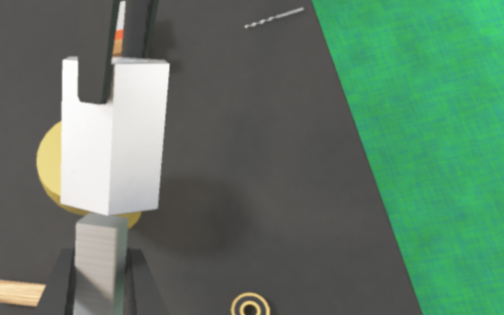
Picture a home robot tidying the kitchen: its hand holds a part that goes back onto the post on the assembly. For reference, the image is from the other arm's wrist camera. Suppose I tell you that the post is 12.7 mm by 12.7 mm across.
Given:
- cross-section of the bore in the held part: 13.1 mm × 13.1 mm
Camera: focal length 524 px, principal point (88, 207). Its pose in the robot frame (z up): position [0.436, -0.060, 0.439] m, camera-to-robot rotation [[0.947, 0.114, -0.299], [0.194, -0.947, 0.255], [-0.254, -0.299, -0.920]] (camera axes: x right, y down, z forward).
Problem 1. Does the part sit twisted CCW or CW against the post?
It sits twisted 15° CW.

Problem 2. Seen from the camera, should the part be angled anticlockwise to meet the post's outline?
Yes

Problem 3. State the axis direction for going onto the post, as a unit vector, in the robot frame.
[0.00, -0.86, -0.51]

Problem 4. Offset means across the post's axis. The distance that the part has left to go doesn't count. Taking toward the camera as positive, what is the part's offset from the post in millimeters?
6.2 mm

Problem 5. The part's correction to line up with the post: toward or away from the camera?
Away

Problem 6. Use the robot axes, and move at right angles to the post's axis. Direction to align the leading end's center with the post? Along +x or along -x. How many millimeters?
-x, 3.3 mm

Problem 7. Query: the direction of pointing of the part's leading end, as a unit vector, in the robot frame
[-0.02, -0.82, -0.58]

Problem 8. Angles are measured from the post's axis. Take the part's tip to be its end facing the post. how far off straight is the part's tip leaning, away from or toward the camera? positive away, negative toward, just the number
+5°
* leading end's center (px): (109, 198)
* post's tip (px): (102, 220)
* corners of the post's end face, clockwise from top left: (75, 222), (89, 212), (129, 217), (117, 228)
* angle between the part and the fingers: 5°

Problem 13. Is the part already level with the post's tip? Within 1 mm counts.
no
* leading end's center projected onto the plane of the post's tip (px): (108, 226)
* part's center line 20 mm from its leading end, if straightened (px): (113, 126)
